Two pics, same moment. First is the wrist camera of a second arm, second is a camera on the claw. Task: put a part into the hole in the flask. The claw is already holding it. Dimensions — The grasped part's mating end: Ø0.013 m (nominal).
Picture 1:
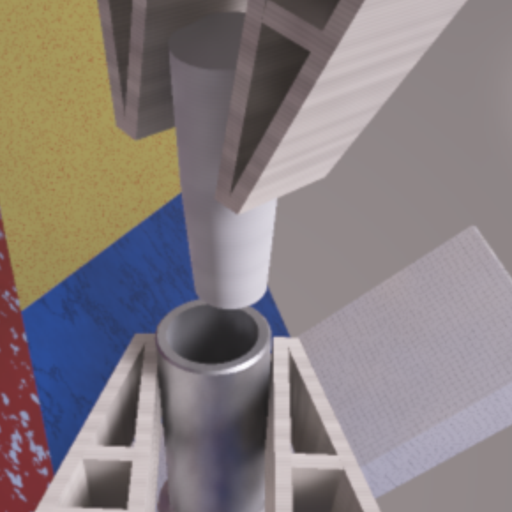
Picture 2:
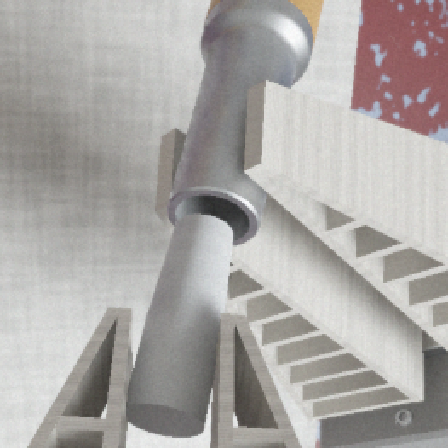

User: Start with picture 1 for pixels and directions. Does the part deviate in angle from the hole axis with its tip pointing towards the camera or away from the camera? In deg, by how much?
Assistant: away, 2°
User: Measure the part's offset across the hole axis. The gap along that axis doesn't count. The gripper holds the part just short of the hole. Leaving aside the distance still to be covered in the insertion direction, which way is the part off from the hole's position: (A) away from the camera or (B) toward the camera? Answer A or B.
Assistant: A
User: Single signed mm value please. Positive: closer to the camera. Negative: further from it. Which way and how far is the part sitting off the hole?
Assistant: -3.6
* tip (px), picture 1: (230, 284)
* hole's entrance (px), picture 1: (212, 333)
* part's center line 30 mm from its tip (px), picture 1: (228, 91)
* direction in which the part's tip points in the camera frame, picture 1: [0.07, 0.63, 0.78]
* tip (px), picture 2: (203, 232)
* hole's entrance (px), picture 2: (212, 219)
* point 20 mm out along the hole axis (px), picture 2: (189, 313)
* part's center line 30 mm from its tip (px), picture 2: (170, 386)
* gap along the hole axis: 6.1 mm
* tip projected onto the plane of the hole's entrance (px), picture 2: (211, 204)
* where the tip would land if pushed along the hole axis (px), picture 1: (230, 317)
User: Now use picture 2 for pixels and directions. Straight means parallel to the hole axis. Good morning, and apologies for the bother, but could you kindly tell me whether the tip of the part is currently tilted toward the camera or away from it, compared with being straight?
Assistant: Toward
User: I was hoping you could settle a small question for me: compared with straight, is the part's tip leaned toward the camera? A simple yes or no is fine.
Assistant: Yes
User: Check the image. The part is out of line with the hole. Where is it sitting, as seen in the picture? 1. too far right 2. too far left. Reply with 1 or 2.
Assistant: 2
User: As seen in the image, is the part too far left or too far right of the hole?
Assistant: Too far left
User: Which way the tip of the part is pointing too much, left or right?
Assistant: It points too much to the left.
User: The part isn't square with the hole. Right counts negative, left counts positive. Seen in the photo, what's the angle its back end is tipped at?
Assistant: -2°
